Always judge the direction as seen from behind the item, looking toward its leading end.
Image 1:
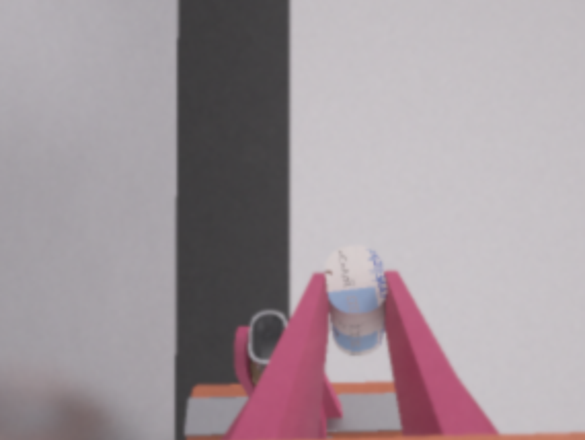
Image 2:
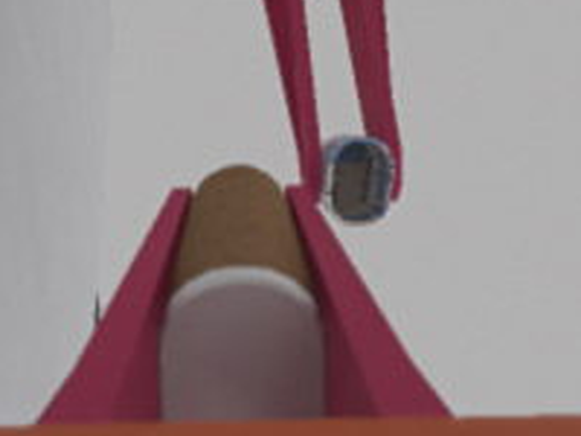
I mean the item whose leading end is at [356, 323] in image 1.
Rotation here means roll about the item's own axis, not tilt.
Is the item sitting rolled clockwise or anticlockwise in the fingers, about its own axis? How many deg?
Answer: Anticlockwise, 6°
